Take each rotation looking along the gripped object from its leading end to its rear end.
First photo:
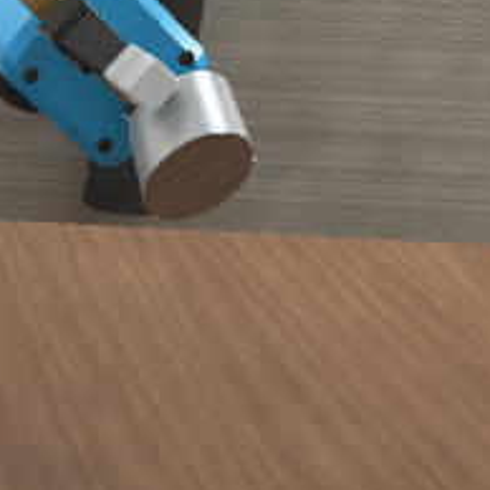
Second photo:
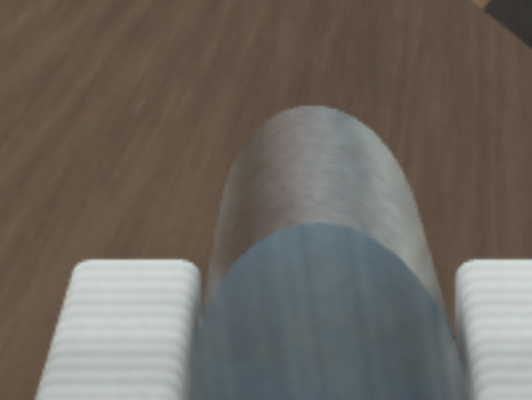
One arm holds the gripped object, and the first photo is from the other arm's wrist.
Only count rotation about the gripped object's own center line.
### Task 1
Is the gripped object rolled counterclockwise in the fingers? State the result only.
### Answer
No
